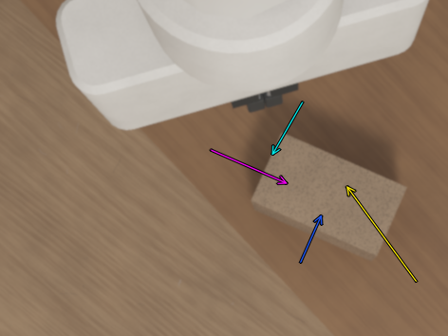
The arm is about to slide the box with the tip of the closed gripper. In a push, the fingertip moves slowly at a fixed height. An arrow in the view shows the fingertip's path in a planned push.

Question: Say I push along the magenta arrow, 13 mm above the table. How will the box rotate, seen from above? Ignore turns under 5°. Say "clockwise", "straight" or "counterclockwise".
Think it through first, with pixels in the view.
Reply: The push goes from [211, 150] to [286, 183].
In the view, it goes mostly right.
The center of mass is at [328, 199].
The push's line passes through the center of mass.
Pushing right, through the center of mass, slides it with almost no turn.
Answer: straight
